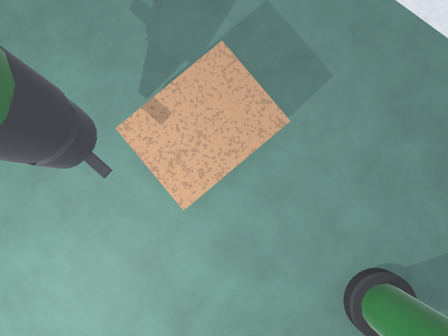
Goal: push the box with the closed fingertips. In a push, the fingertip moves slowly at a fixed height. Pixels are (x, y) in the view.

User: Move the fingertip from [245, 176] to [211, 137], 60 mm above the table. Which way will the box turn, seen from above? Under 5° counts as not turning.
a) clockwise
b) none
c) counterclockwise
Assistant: b
